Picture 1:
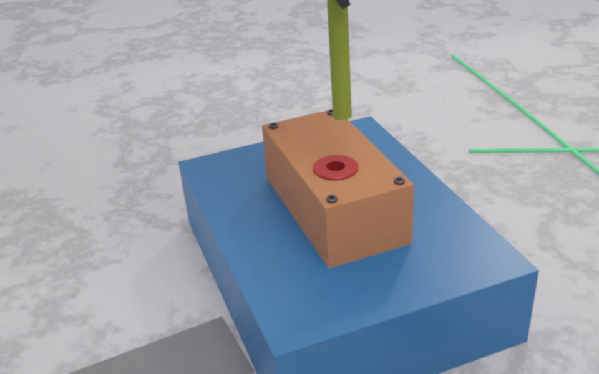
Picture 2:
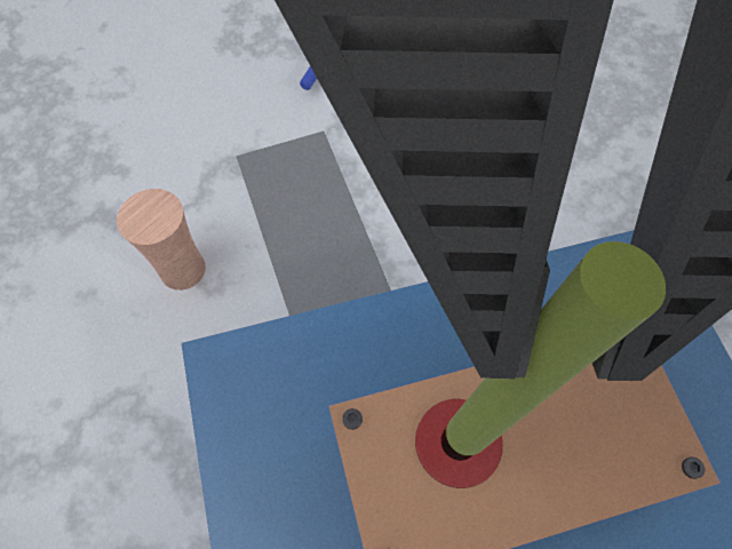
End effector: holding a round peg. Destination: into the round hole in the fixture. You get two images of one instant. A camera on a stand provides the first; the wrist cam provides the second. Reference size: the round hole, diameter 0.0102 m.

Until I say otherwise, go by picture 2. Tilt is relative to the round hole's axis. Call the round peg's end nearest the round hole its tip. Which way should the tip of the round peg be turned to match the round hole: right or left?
Right
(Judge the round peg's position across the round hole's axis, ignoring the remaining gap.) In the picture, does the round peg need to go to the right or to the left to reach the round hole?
It needs to go to the right.
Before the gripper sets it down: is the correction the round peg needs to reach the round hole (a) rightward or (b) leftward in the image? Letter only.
a
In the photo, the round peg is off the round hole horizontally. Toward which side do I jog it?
The right side
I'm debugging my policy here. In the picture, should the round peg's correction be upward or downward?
Upward
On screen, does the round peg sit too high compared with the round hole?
No
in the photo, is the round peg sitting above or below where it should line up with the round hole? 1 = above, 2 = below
2
